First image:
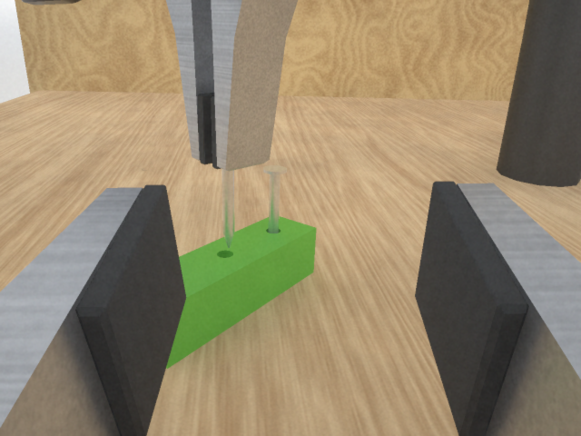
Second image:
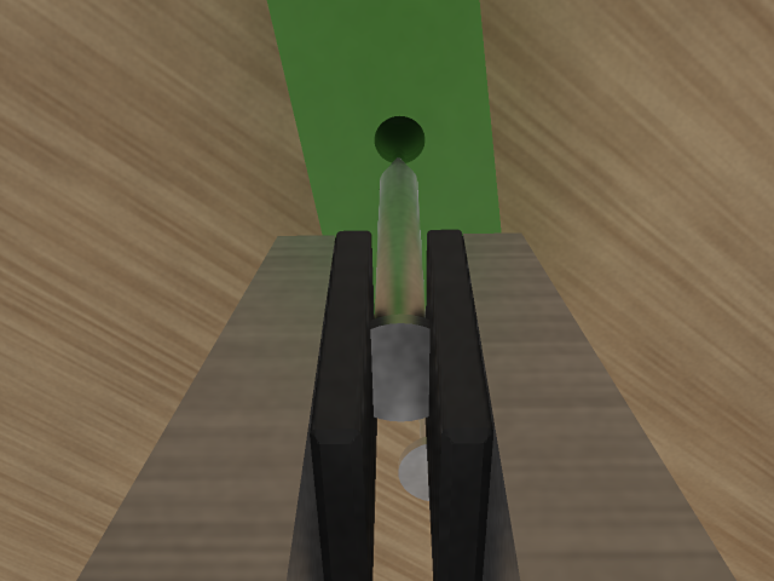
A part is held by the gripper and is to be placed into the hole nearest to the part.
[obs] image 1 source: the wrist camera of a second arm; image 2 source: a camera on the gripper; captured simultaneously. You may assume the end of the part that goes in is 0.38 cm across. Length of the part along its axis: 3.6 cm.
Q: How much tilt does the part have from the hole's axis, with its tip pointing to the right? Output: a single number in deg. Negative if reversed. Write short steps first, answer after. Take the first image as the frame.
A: Tip at [228, 247]
20 mm back along its center line: [228, 189]
If it were straight, that would be at [228, 189]
The difference has a component of 0.0 px to the right
At about 3.25 px/mm, that's 0.0 / 3.25 = 0.0 mm
Its rear end leans asin(0.0 / 20) = 0° that way
Final answer: 0
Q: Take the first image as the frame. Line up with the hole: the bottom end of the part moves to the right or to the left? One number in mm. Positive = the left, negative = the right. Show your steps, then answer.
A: Tip at [228, 247], hole at [225, 254]
Gap along the axis ≈ 1.9 mm
Pushed straight in, it lands at [229, 252]
Its miss has a component of 3.9 px to the right
Scale that way ≈ 3.09 px/mm
Offset = 3.9 / 3.09 = 1.3 mm
Final answer: 1.3
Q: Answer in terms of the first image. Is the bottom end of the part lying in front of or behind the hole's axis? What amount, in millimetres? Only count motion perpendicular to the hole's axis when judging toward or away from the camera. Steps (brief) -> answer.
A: The first image: tip at [228, 247], hole at [225, 254]
The second image: tip at [398, 160], hole at [399, 140]
Let g be the gap along the axis, d the offset away from the first image's camera, and s the offset to the right in the first image
s ≈ 1.3 mm
In the first image it looks 2.0 mm out along the axis: 0.9 g + 0.45 d = 2.0
In the second image it looks -0.2 mm across the axis (right is positive): 0.79 d - 0.62 s = -0.2
Solving: g = 1.8 mm, d = 0.8 mm
Final answer: 0.8 mm behind
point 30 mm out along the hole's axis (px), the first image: [223, 164]
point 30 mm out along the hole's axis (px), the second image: [402, 294]
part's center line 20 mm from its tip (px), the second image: [399, 255]
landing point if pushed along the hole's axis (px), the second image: [398, 153]
